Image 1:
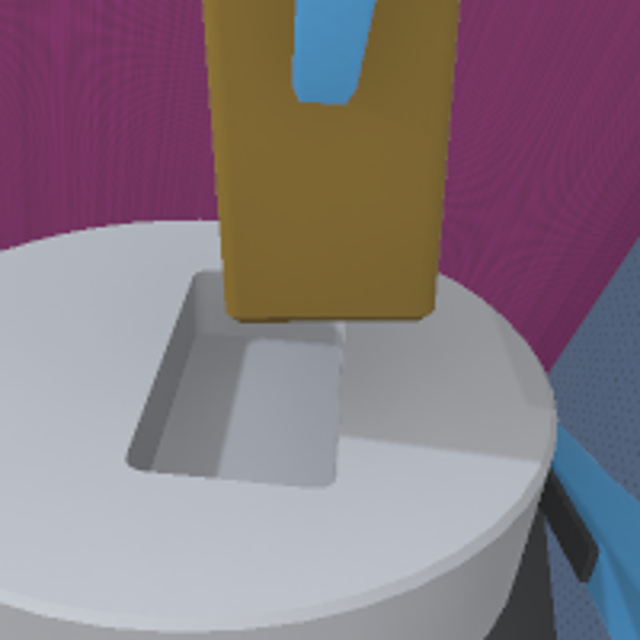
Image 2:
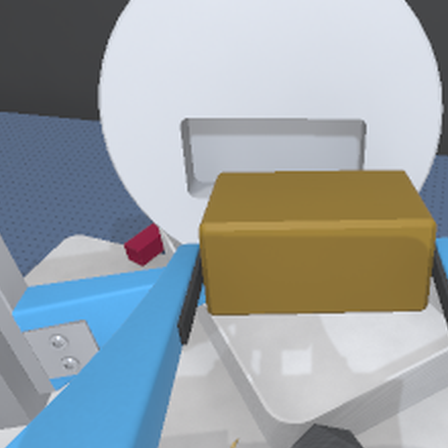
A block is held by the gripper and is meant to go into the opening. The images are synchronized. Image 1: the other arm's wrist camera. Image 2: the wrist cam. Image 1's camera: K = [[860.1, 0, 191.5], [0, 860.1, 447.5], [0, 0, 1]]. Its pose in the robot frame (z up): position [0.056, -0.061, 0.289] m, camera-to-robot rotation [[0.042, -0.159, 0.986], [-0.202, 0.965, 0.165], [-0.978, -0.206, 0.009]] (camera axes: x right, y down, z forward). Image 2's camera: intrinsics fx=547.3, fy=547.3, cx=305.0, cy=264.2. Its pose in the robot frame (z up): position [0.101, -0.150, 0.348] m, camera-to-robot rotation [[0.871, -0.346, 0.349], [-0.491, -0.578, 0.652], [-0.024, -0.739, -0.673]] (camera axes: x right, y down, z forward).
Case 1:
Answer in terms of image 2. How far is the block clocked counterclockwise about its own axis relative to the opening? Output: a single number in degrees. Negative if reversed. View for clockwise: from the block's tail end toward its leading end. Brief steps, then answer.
Across its leading end, its midline runs from (224,211) to (398,208)
Matched to the opening, that would run from (224,210) to (398,209)
So it's rolled about 1° counterclockwise
=> 1
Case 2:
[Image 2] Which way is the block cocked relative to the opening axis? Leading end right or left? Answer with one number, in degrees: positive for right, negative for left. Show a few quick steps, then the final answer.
Leading end at (312,209)
20 mm back along its center line: (316,253)
If it were straight, that would be at (313,261)
The difference has a component of 1.9 px right
At about 5.7 px/mm, that's 1.9 / 5.7 = 0.3 mm
Its tail end leans asin(0.3 / 20) = 1° that way, so its leading end points left
=> -1
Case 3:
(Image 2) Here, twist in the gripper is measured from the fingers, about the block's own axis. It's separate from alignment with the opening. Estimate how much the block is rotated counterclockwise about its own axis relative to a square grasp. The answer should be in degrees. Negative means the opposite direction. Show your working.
Across its leading end, its midline runs from (224,211) to (398,208)
Square in the fingers, that would run from (225,213) to (398,206)
So it's rolled about 1° clockwise
=> -1
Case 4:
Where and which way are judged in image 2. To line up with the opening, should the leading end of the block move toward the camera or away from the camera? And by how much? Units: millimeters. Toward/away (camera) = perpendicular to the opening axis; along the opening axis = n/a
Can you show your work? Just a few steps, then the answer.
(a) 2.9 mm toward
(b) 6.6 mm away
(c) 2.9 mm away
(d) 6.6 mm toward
Image 2: leading end at (312,209), opening at (274,160)
Image 1: leading end at (333,238), opening at (252,359)
Let g be the gap along the axis, d the offset away from image 2's camera, and s the offset to the right in image 2
s ≈ 8.3 mm
In image 2 it looks 9.1 mm out along the axis: 0.38 g + 0.92 d - 0.09 s = 9.1
In image 1 it looks 12.4 mm out along the axis: 0.85 g - 0.06 d + 0.52 s = 12.4
Solving: g = 10.0 mm, d = 6.6 mm
=> d
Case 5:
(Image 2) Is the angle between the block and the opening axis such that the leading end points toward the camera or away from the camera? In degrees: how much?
Away, 5 degrees
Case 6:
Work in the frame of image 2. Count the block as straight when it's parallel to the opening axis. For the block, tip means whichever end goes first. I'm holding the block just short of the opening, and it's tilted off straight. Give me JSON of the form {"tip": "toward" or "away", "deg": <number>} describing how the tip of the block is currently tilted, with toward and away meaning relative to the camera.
{"tip": "away", "deg": 5}
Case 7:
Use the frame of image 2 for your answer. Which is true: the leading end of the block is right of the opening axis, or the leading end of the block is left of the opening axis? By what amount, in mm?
Right, 8.3 mm
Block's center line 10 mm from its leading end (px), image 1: (333,136)
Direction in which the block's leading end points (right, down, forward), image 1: [0.09, 0.81, 0.58]
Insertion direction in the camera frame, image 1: [0.01, 0.79, 0.61]
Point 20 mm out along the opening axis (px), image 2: (269,201)
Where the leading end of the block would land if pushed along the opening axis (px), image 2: (311,189)
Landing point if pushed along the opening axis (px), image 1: (324,325)
